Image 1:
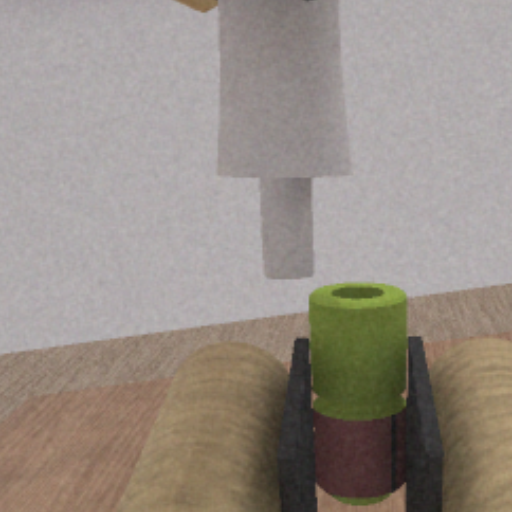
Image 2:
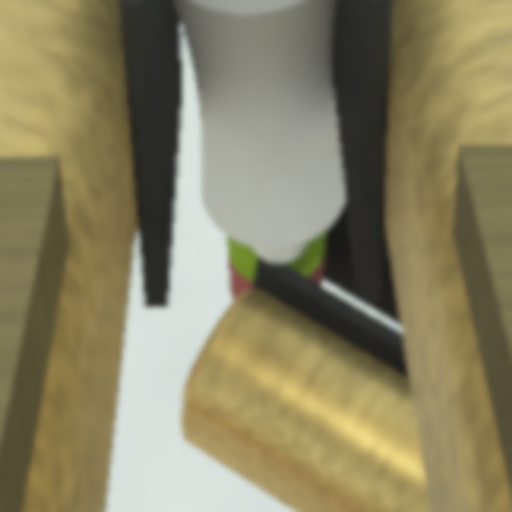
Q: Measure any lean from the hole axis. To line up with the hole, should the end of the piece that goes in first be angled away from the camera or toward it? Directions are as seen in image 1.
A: away
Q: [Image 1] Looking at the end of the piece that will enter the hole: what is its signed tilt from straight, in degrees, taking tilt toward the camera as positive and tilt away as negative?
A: 3°
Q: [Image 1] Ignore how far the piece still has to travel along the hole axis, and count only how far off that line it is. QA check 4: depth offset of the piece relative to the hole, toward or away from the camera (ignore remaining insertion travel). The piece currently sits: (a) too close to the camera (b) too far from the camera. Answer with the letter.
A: a
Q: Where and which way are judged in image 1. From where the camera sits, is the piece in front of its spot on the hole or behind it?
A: in front
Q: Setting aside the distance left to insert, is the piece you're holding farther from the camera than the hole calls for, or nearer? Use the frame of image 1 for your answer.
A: Nearer
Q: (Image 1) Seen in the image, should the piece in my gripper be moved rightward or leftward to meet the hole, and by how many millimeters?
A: Rightward, 7.1 mm
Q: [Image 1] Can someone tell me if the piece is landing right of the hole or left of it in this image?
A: It's landing left of it.
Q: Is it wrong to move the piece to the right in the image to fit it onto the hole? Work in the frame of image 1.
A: No
